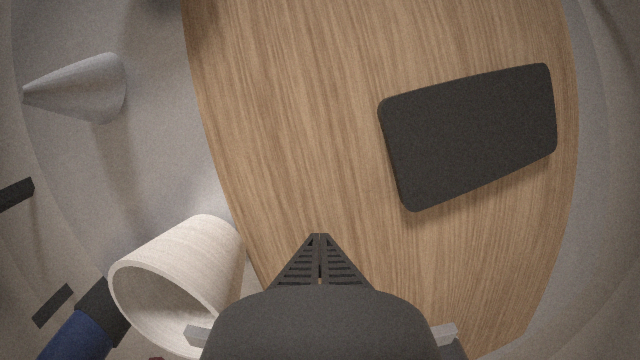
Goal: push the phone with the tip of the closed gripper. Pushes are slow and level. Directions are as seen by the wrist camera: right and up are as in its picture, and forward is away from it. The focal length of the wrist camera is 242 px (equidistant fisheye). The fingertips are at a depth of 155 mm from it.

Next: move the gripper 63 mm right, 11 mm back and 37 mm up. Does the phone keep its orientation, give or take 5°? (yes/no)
yes

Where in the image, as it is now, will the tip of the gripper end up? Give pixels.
(419, 183)

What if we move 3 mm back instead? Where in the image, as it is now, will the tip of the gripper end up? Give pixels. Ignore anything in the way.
(319, 240)
